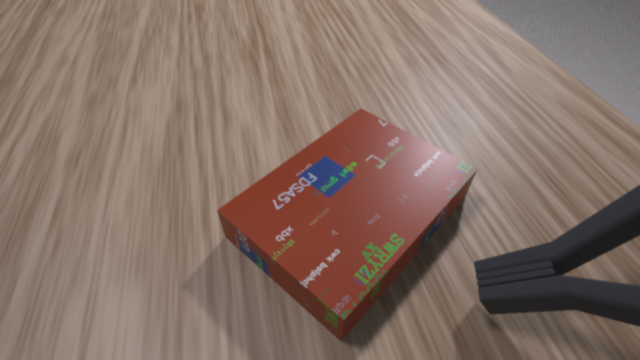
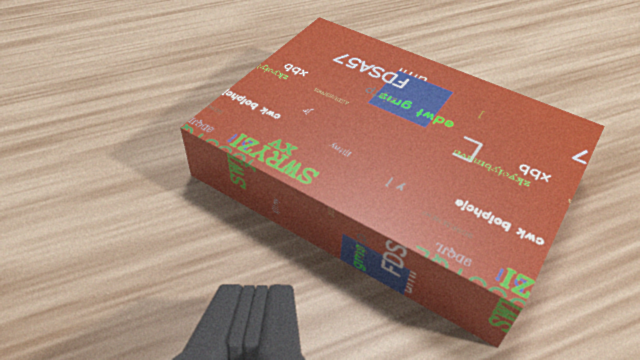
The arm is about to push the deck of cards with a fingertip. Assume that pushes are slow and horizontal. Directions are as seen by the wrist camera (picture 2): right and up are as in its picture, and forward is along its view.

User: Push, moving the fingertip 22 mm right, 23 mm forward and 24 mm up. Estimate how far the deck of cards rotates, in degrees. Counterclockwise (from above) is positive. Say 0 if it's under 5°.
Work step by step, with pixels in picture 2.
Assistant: The push goes from (256, 310) to (354, 190).
In picture 2, it goes mostly up.
The center of mass is at (391, 151). Projected to the push's height, it's at (392, 147).
The push's line passes through the center of mass.
Pushing up, through the center of mass, slides it with almost no turn.
Answer: 0

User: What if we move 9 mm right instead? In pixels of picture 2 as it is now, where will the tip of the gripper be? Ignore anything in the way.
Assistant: (301, 310)

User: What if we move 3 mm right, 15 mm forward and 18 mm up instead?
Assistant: (275, 216)
